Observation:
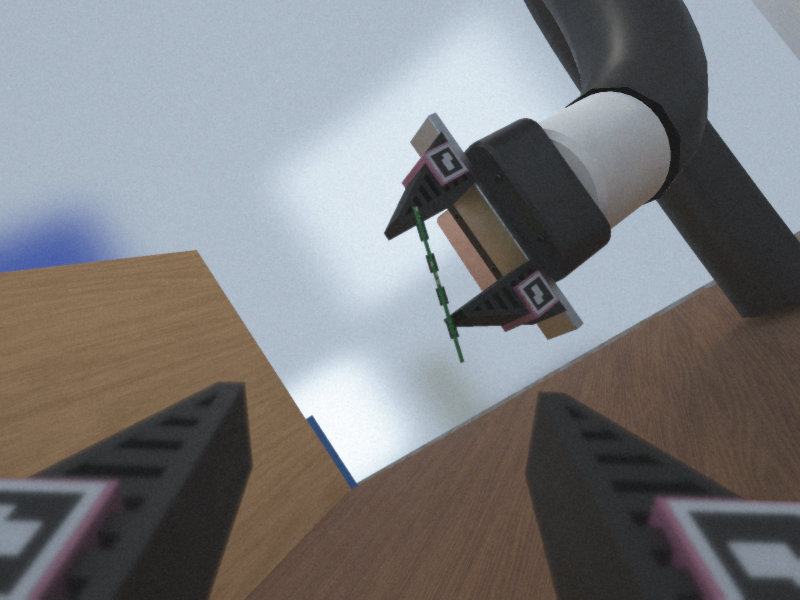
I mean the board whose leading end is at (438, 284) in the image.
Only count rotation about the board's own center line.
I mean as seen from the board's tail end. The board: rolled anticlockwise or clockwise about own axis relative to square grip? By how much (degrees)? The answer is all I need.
anticlockwise, 18 degrees
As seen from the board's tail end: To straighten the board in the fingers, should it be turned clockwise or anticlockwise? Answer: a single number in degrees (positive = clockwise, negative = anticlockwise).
18
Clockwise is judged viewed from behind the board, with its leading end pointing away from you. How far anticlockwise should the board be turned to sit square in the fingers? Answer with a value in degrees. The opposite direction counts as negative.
-18
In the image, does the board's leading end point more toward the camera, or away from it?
toward
